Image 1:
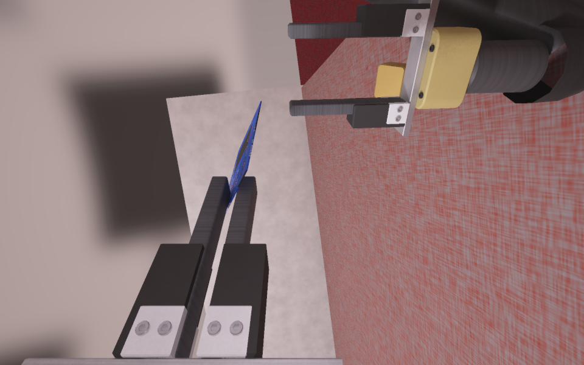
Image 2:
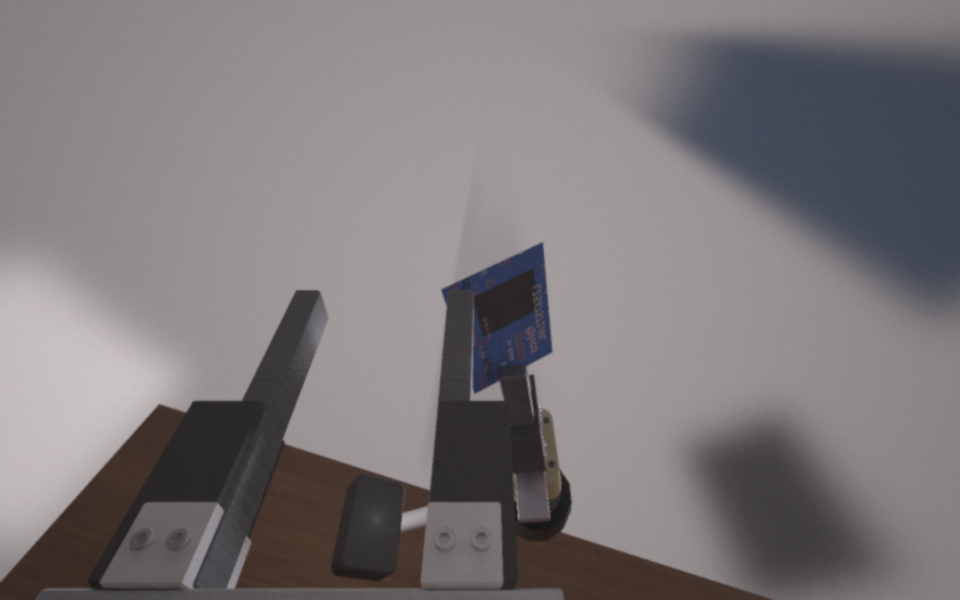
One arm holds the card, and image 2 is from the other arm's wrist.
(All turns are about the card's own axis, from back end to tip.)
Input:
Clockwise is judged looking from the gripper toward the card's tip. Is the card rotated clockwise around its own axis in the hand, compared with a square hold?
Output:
Yes
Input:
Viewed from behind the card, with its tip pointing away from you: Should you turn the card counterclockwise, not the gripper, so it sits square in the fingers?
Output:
Yes
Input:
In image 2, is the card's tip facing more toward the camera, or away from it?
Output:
Toward
